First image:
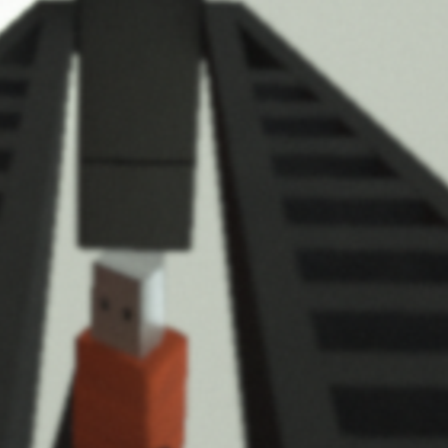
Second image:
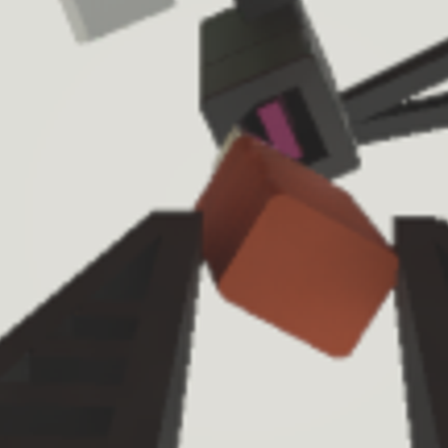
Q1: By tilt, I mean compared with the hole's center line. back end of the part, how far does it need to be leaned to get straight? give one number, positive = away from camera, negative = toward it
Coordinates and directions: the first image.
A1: +8°
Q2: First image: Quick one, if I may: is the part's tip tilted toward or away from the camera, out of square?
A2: Away
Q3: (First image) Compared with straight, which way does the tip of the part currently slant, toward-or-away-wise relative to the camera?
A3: Away from the camera
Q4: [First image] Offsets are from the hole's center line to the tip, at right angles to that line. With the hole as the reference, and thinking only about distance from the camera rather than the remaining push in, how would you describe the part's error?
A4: Further from the camera than the target
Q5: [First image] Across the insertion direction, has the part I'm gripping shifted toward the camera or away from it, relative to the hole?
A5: It has shifted away from the camera.
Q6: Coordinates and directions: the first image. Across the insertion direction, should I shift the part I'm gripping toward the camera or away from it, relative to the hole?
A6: I should shift it toward the camera.
